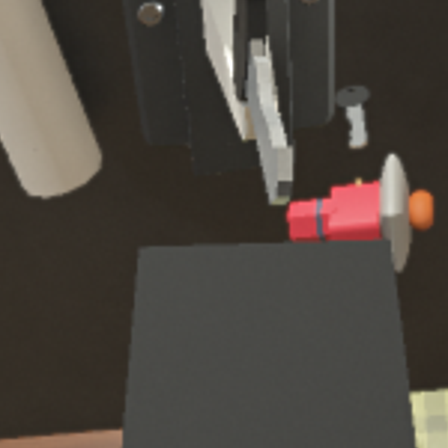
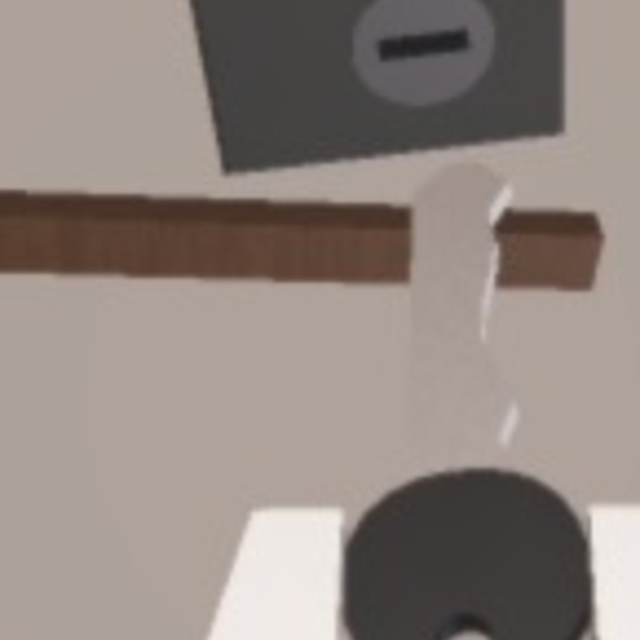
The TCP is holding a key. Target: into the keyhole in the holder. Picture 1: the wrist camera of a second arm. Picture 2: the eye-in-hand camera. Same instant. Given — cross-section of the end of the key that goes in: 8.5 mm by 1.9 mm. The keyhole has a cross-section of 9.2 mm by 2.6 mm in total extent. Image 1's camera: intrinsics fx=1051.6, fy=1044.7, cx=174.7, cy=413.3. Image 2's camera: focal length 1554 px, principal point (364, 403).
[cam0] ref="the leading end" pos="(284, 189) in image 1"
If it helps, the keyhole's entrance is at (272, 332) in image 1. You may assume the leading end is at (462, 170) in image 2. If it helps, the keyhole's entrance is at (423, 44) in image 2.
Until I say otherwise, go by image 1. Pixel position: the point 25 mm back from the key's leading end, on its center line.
(261, 95)
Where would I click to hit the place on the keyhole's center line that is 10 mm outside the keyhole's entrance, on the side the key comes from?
(271, 271)
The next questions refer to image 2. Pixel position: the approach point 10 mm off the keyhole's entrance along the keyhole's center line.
(434, 101)
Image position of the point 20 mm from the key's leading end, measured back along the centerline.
(463, 340)
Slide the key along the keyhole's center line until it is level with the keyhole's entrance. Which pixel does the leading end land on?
(432, 27)
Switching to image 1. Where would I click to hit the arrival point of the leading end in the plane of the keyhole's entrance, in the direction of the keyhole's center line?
(289, 326)
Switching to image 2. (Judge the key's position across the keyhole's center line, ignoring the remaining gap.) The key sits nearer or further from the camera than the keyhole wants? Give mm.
Nearer, 2 mm.
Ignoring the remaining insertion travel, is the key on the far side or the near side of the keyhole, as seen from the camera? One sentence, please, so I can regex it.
It is on the near side.
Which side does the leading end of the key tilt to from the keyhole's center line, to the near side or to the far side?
Near side
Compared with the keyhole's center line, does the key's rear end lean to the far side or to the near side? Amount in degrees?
5° to the far side
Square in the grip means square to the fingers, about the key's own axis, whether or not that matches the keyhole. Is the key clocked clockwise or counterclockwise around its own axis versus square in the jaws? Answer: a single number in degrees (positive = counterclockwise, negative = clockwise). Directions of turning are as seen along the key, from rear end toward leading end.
8
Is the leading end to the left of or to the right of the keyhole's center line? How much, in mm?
1 mm right
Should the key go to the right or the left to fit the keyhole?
It should go to the left.
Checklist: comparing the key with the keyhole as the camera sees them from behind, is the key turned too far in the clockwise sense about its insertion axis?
No
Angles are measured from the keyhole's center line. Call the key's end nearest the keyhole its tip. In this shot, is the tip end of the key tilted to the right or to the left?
It's tilted to the right.
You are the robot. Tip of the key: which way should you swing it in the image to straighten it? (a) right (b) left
b
